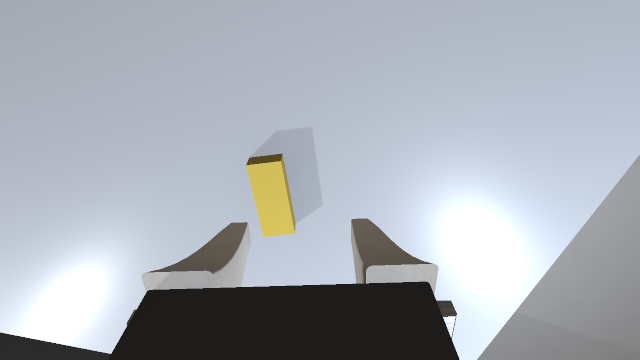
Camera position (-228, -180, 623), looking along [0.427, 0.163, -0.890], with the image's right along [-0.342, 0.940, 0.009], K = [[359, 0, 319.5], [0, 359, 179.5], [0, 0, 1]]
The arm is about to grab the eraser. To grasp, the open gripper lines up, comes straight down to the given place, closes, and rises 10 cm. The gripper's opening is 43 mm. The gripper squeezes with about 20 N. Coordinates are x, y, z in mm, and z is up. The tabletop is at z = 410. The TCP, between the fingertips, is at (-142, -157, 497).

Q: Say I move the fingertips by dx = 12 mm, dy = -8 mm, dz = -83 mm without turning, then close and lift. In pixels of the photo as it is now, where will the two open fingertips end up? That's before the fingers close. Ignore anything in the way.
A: (253, 167) and (320, 165)

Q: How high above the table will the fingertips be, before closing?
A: 5 mm

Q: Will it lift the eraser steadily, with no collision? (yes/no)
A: no
